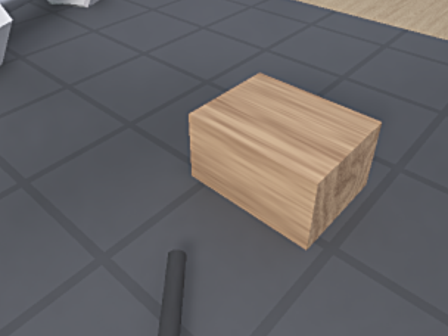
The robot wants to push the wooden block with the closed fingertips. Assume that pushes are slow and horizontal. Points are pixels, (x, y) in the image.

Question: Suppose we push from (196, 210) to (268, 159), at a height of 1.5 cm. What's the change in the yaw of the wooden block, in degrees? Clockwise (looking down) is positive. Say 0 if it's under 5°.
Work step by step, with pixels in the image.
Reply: In the image, it goes mostly right.
The center of mass is at (280, 150).
The push's line passes through the center of mass.
Pushing right, through the center of mass, slides it with almost no turn.
Answer: 0
